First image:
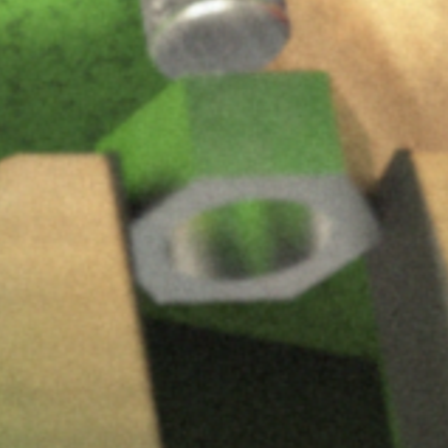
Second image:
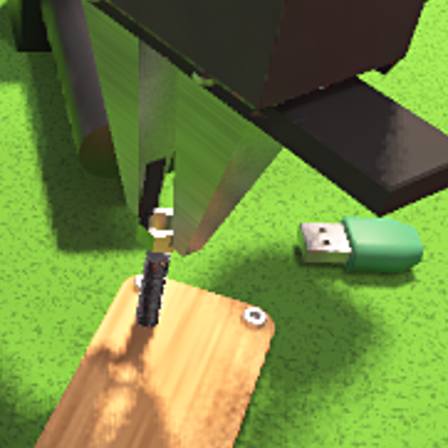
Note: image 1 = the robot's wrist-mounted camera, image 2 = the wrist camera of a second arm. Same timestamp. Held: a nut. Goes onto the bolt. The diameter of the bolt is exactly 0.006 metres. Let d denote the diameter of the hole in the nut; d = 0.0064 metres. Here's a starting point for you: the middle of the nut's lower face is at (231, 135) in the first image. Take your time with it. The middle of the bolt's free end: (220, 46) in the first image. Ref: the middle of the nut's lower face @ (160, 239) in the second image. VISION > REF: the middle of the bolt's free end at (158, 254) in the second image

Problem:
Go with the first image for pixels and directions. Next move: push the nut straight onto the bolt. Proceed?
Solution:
Yes. It's lined up and straight, so push it straight on.
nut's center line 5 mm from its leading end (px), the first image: (246, 239)
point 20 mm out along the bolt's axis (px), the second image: (170, 184)
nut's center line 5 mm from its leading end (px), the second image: (162, 222)
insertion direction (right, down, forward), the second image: [-0.04, 0.70, 0.72]
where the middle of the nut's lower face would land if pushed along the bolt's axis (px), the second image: (157, 254)
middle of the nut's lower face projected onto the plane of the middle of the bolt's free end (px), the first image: (216, 48)
